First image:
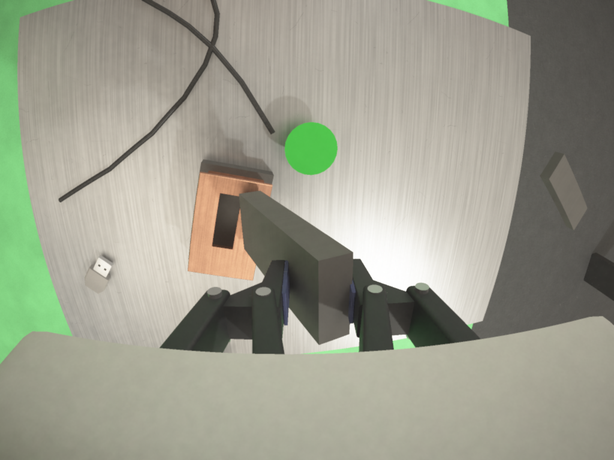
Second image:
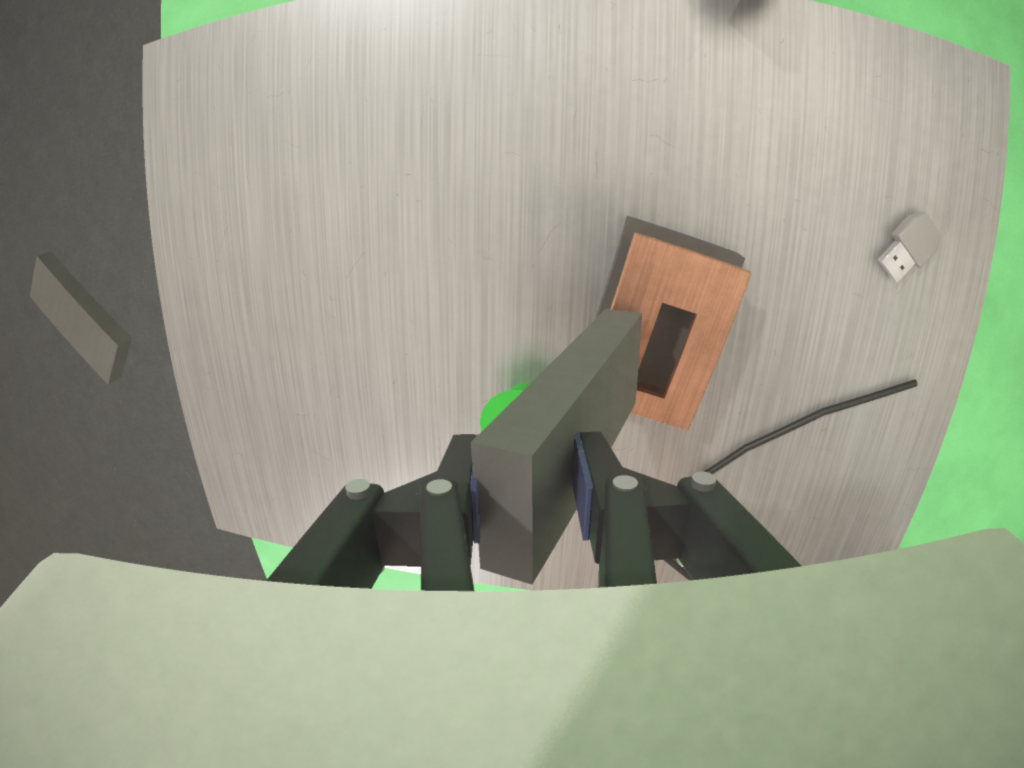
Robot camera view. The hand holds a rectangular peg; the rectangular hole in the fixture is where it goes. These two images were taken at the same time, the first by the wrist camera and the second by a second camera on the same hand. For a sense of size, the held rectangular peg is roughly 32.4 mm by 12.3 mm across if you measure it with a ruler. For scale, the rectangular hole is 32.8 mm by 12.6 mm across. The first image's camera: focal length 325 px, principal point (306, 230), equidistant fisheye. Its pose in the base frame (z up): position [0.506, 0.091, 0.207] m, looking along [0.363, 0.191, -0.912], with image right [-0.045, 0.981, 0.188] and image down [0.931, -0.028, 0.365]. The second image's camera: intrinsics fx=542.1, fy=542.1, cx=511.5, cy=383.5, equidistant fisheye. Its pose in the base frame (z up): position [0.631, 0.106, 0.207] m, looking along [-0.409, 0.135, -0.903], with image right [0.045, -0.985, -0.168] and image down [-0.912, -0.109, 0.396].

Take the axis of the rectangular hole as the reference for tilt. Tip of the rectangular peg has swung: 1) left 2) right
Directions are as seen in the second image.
2
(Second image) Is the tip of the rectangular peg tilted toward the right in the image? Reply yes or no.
yes
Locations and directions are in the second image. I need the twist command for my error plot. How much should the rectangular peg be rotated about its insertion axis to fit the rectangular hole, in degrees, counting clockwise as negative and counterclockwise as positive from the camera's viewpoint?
-15°
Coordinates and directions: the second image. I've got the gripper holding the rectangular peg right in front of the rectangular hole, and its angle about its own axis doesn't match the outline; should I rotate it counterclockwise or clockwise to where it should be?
Rotate it 15° clockwise.
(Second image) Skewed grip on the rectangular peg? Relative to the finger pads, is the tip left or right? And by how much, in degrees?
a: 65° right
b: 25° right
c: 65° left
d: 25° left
b
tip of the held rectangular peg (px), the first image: (251, 220)
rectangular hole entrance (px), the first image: (226, 222)
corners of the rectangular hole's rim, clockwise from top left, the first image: (219, 193), (242, 196), (232, 249), (211, 246)
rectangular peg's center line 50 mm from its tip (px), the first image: (285, 253)
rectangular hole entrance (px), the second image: (663, 352)
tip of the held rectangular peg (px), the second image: (621, 357)
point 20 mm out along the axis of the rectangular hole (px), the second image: (669, 374)
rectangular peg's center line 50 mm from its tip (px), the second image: (573, 424)
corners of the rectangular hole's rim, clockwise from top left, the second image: (662, 302), (697, 313), (664, 398), (631, 388)
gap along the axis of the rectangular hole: 4 mm
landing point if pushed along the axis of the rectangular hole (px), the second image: (621, 353)
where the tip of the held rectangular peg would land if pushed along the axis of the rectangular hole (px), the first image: (251, 218)
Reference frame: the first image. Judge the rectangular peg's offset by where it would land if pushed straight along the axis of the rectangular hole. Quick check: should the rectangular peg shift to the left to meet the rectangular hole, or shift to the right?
It should shift to the left.
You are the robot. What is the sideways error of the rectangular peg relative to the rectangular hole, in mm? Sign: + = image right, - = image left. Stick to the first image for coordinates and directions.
+14 mm
